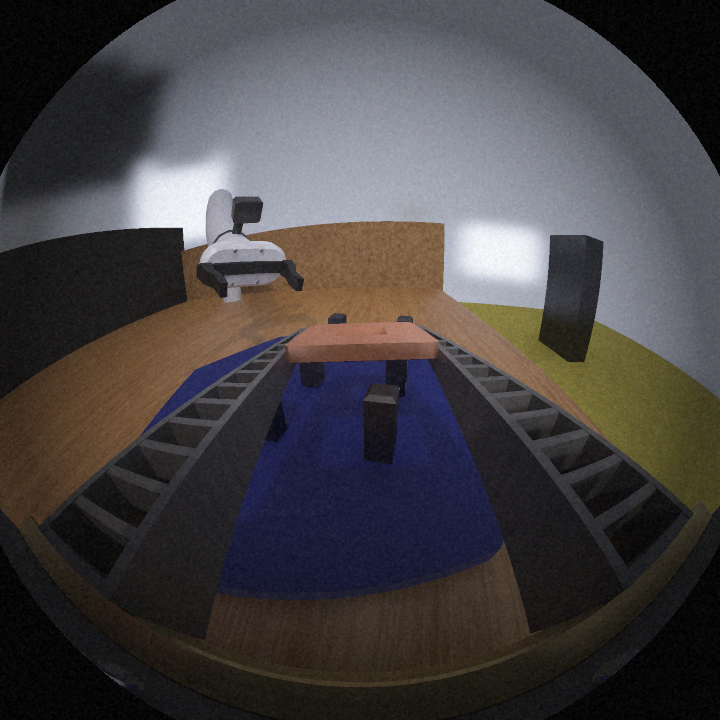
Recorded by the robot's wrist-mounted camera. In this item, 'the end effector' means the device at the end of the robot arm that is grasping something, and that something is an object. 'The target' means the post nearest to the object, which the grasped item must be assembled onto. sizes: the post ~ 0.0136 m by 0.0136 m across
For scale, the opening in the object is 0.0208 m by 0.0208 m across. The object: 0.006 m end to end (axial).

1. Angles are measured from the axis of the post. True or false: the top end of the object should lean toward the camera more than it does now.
True

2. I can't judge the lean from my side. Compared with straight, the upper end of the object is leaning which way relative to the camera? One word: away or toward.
away

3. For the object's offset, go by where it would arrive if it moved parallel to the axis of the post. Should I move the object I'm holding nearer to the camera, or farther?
I should move it nearer.

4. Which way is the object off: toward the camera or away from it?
Away from the camera, 13.8 mm.

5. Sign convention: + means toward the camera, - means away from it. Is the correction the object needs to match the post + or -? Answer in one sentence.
The correction is +.

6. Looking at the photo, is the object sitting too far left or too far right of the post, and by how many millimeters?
Too far left, 8.7 mm

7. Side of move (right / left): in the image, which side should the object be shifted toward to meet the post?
Right

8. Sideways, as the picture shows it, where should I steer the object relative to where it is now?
Further right
